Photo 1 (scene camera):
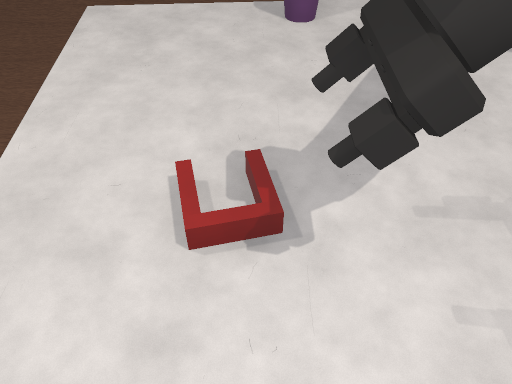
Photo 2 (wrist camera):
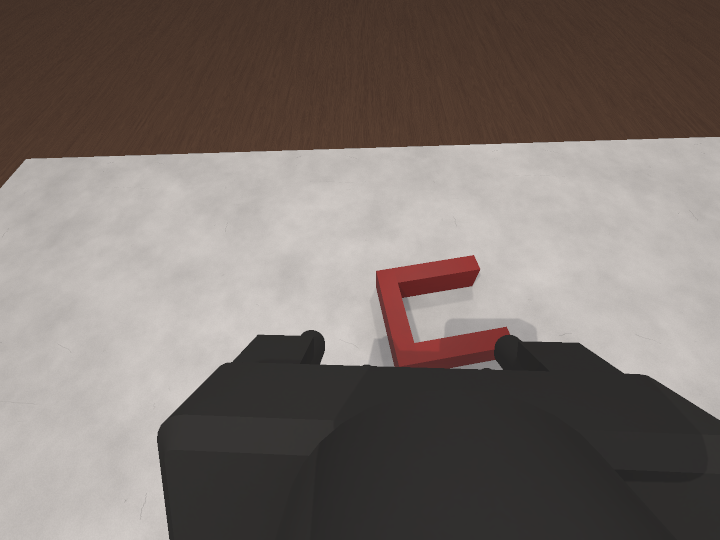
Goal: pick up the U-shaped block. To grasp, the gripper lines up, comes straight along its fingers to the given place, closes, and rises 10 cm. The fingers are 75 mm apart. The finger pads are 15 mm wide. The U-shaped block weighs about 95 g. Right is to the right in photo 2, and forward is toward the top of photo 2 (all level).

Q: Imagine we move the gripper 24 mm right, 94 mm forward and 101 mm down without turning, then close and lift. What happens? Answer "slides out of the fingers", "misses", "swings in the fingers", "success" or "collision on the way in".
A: success

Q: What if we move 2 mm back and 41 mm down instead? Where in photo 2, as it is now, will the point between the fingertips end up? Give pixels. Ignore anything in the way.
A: [402, 377]

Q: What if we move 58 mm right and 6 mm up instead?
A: [544, 340]

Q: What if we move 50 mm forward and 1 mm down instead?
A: [400, 258]

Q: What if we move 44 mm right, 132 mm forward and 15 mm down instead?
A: [454, 174]
